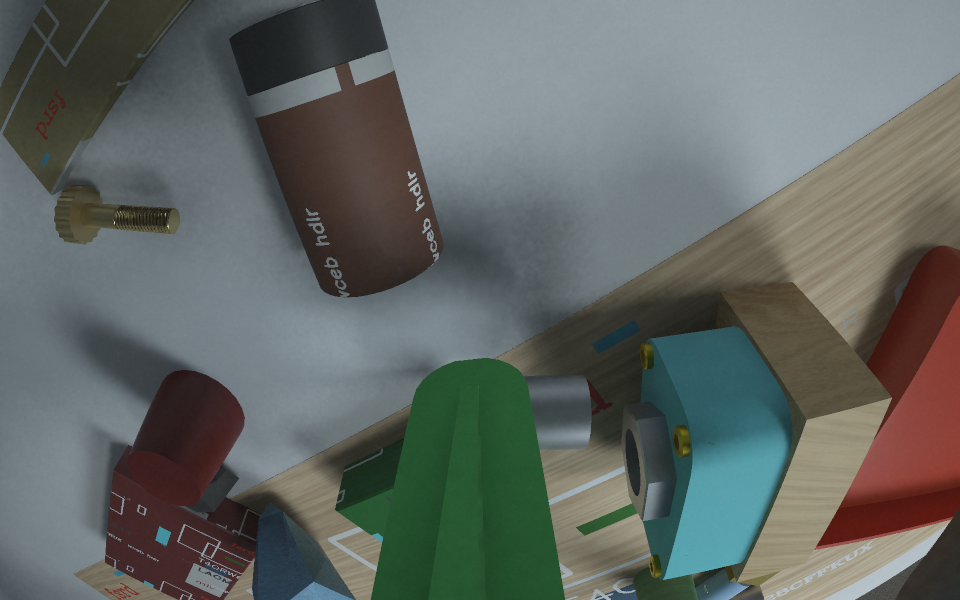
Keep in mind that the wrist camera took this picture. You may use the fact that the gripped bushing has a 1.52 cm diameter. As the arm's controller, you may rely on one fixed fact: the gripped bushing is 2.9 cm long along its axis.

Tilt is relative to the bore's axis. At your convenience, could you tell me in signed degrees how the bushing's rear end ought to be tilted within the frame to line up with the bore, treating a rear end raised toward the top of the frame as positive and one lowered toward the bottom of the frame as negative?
-4.9°
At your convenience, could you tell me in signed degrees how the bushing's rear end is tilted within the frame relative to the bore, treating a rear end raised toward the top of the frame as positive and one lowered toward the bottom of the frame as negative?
+4.9°
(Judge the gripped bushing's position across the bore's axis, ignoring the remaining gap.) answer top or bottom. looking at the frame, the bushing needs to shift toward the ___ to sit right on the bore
bottom
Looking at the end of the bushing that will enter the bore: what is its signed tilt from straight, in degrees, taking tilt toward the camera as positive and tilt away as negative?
-7.2°
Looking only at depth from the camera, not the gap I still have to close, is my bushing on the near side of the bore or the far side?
It's on the near side.
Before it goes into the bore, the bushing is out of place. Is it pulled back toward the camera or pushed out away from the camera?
Pulled back
